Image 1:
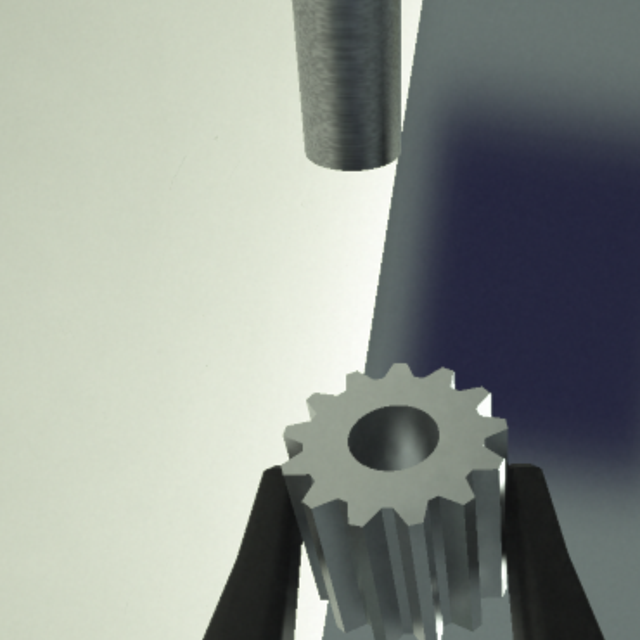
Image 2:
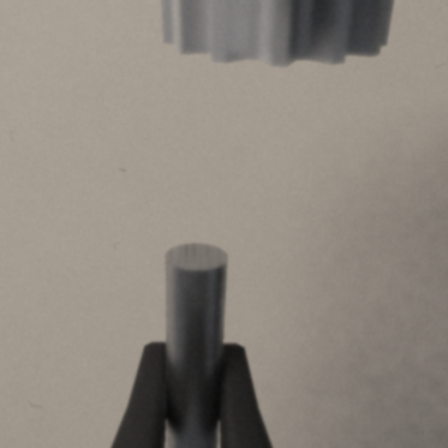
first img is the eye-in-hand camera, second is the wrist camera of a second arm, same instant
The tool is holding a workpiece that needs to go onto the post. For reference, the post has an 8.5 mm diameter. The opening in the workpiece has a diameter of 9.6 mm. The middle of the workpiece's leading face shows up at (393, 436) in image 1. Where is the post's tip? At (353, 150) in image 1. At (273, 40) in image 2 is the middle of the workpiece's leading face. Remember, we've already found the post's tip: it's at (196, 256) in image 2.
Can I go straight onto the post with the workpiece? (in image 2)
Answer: Not yet. Tilt the workpiece's rear end 5° further from the camera, pivoting on its leading end. Move the workpiece 8.0 mm to the left and 2.9 mm further from the camera. Then slide it straight on.
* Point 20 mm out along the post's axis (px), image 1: (361, 333)
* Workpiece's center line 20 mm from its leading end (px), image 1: (410, 553)
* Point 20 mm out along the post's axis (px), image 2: (199, 104)
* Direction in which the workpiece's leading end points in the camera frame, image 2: [0.00, 0.83, 0.56]
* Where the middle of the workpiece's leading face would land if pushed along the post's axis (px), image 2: (255, 268)
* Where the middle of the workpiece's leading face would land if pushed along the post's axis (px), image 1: (389, 190)

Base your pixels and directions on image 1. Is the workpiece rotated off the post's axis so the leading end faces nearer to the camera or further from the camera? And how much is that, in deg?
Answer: Nearer, 2°

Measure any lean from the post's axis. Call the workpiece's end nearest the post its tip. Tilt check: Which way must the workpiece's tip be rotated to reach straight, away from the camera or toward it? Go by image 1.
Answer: The tip must be rotated 2° away from the camera.
